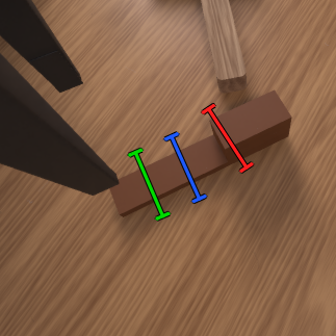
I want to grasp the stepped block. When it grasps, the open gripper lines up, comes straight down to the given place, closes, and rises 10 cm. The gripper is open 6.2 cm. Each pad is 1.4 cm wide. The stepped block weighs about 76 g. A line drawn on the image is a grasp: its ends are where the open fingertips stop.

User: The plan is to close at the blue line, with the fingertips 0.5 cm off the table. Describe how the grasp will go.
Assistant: It's held firmly, and lifts cleanly.
